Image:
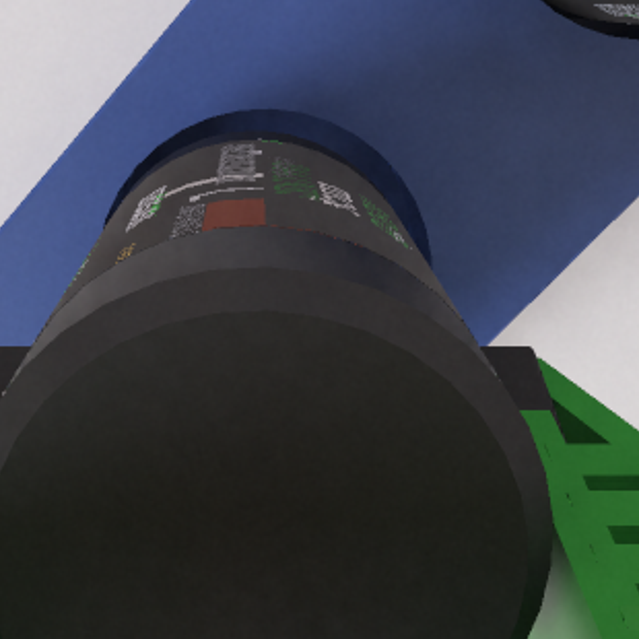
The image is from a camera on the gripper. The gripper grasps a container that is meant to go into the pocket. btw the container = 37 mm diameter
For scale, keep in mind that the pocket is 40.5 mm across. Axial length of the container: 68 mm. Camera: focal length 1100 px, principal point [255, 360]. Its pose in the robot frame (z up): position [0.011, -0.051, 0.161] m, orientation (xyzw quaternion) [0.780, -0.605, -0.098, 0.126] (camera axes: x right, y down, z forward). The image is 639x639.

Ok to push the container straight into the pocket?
Yes. It's lined up and straight, so guide it straight in.
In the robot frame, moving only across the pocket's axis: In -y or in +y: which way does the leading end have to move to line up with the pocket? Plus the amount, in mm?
-y, 1 mm
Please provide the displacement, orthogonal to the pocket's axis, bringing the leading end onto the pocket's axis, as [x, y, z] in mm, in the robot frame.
[0.5, -1.0, 0.0]
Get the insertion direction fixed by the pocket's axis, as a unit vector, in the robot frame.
[0.00, 0.00, -1.00]
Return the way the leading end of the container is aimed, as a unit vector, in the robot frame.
[0.00, 0.00, -1.00]
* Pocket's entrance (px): [264, 279]
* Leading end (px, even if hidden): [254, 285]
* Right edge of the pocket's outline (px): [431, 279]
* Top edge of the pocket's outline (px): [264, 109]
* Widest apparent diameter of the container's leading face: 276 px
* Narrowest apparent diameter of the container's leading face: 266 px
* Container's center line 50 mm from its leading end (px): [255, 453]
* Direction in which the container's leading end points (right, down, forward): [0.00, -0.32, 0.95]
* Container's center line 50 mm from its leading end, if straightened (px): [254, 450]
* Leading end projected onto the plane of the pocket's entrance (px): [254, 281]
